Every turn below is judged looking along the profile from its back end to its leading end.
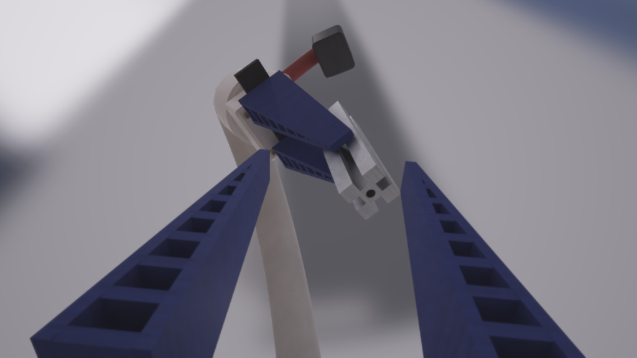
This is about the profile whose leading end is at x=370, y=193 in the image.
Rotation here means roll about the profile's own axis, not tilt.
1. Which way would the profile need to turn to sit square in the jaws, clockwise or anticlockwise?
Anticlockwise
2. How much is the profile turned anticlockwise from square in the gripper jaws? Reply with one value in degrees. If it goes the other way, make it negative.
-10.8
